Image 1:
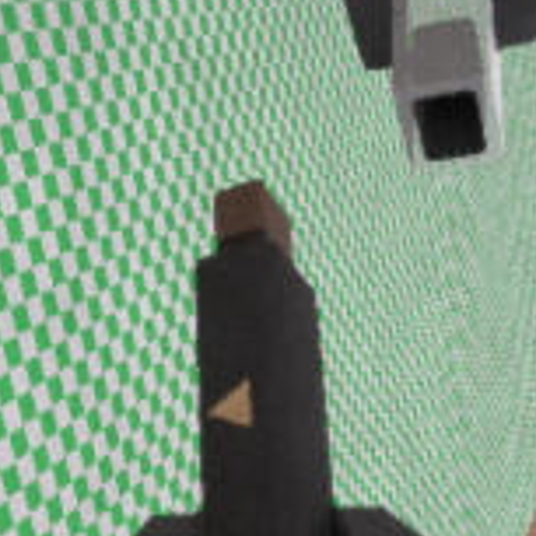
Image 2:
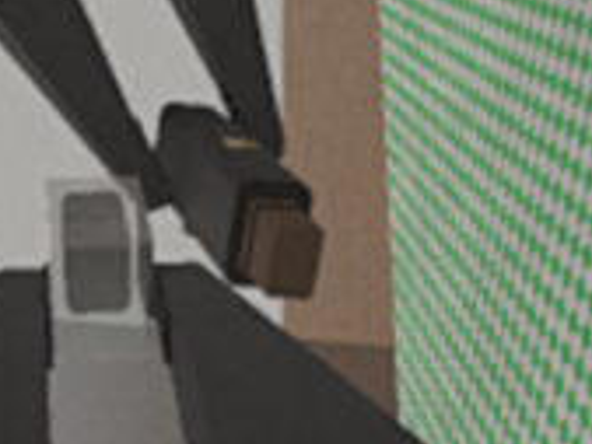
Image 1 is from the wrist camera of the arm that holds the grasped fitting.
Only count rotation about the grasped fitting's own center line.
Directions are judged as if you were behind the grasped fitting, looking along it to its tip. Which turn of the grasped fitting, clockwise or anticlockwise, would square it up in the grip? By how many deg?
clockwise, 27°
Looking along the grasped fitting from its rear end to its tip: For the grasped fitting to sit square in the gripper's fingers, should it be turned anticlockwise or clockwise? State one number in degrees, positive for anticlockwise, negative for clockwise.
-27
